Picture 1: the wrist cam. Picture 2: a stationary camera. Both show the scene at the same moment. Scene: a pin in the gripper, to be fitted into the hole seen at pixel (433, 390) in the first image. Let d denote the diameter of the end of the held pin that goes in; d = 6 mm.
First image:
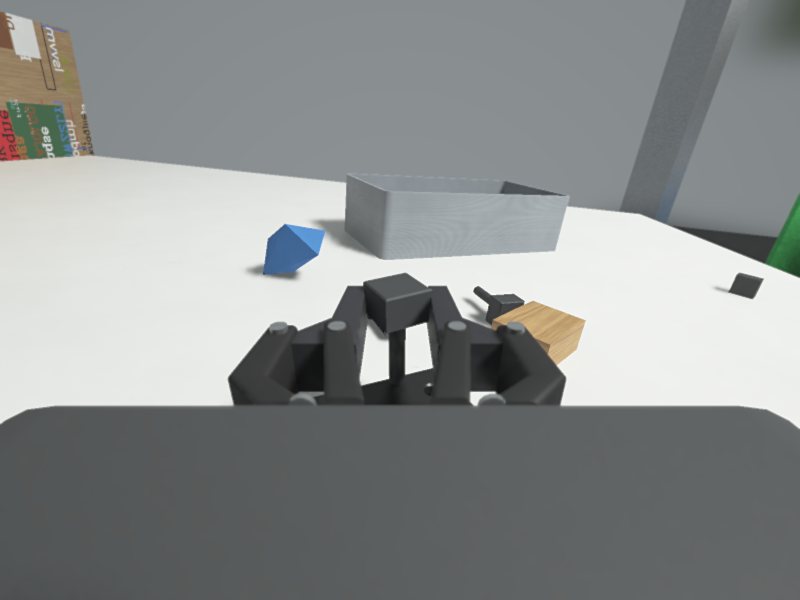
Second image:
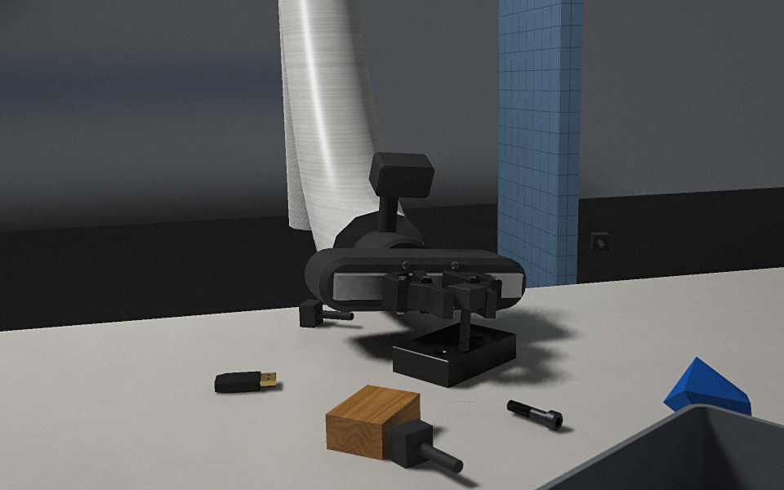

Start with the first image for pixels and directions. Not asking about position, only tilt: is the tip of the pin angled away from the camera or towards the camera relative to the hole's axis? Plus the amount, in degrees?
Away, 3 degrees
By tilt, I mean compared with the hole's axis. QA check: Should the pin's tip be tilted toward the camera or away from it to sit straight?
The tip should be tilted 3° toward the camera.
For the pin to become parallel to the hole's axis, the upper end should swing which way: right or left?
Right
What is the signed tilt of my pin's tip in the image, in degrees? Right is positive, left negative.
5°
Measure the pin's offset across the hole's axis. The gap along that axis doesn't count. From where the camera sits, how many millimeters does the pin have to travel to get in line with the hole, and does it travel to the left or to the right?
13.4 mm, to the right
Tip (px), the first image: (397, 382)
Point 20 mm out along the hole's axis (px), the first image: (441, 341)
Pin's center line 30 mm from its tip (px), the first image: (397, 308)
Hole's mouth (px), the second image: (440, 352)
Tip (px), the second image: (463, 351)
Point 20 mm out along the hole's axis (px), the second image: (440, 320)
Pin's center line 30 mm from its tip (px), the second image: (466, 300)
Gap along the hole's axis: 0.4 mm
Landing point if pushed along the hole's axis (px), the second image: (463, 351)
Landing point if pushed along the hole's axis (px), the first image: (396, 382)
